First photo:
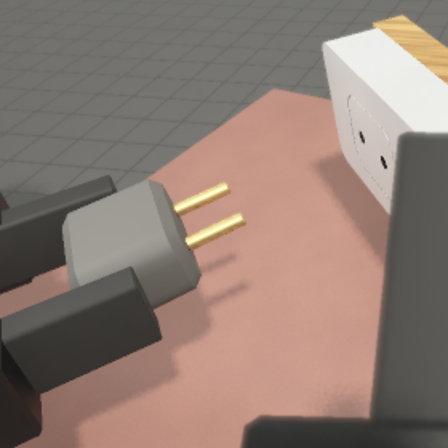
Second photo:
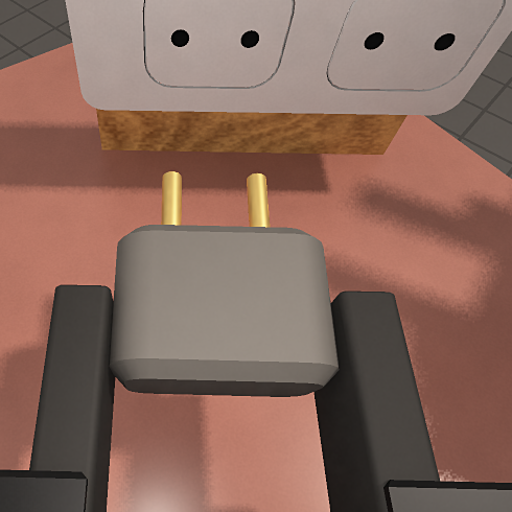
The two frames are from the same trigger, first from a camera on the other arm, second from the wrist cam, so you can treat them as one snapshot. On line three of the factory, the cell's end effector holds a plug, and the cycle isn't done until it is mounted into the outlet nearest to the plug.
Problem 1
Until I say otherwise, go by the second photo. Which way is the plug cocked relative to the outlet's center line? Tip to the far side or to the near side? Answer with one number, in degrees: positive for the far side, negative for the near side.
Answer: -7
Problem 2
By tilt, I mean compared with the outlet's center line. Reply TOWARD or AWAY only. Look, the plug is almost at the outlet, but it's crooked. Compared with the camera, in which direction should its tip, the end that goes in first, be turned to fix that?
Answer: AWAY
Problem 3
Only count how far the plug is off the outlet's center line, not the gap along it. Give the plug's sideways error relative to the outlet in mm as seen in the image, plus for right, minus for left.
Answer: -2.3 mm
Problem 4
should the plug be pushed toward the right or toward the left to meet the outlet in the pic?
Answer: toward the right
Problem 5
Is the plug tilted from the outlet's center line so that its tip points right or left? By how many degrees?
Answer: right, 1°
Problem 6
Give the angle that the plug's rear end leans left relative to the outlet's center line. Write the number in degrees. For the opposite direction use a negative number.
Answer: 1
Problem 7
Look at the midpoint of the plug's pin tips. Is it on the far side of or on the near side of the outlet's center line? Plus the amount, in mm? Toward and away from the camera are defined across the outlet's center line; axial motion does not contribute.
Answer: far side, 2.6 mm
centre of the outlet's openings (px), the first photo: (372, 149)
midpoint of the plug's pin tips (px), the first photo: (236, 202)
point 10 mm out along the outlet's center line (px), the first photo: (345, 159)
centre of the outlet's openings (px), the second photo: (215, 38)
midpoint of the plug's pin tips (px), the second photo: (214, 176)
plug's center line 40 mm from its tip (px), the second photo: (218, 351)
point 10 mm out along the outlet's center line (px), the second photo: (216, 62)
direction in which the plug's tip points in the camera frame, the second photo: [0.03, -0.92, 0.38]
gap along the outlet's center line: 46.8 mm
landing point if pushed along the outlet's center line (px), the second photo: (207, 48)
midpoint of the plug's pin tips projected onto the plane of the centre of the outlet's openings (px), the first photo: (371, 154)
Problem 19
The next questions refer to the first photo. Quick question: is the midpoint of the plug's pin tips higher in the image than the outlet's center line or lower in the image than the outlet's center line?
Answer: lower
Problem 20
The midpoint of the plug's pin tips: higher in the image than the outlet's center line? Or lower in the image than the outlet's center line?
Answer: lower
